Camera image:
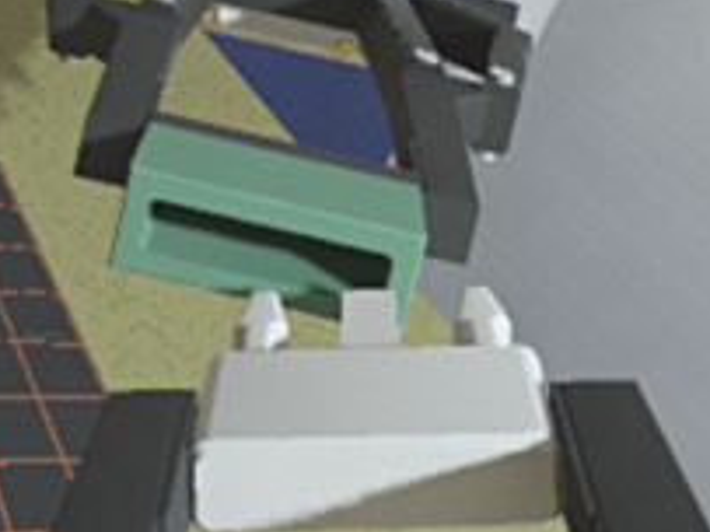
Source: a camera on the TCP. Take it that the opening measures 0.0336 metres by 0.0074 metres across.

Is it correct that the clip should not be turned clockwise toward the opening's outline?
No
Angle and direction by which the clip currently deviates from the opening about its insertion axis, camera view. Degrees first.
15.4° counterclockwise
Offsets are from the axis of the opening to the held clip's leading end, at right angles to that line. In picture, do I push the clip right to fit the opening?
No
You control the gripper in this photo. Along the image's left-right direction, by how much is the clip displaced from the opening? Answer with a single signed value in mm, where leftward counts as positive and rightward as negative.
-14 mm
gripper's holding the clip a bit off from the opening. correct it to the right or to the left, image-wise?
to the left
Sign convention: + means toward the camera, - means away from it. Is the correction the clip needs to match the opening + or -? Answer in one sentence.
The correction is +.
